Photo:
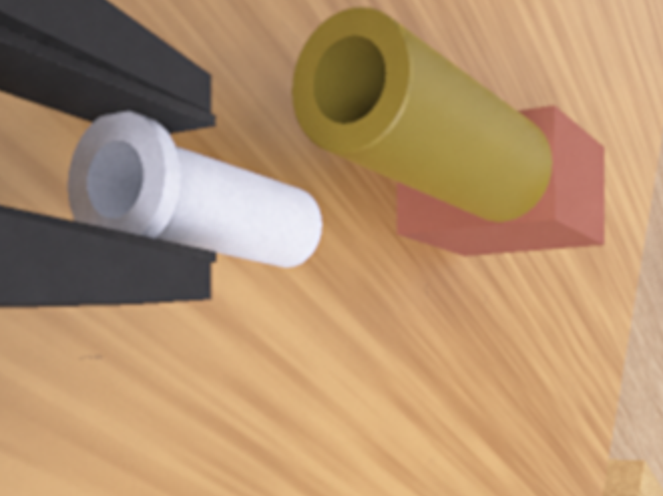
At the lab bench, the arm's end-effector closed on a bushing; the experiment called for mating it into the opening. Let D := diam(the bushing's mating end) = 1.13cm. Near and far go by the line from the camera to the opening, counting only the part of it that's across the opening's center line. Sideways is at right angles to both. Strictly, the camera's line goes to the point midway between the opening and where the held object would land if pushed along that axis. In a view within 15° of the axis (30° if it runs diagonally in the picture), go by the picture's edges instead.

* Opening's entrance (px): [348, 79]
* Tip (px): [289, 227]
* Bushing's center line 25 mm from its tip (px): [142, 186]
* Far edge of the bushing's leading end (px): [261, 214]
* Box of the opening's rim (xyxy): [313, 35, 385, 124]
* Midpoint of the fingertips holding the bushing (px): [178, 194]
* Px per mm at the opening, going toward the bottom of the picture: 6.2
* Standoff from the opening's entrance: 1.71 cm
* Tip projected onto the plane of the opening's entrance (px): [361, 247]
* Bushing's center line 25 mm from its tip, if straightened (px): [142, 186]

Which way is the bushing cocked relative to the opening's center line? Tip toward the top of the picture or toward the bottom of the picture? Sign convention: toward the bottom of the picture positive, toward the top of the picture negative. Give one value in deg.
0.0

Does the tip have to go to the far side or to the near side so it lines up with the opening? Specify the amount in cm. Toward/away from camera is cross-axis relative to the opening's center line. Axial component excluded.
Far side, 1.40 cm

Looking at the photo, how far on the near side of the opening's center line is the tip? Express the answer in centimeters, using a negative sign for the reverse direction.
1.40
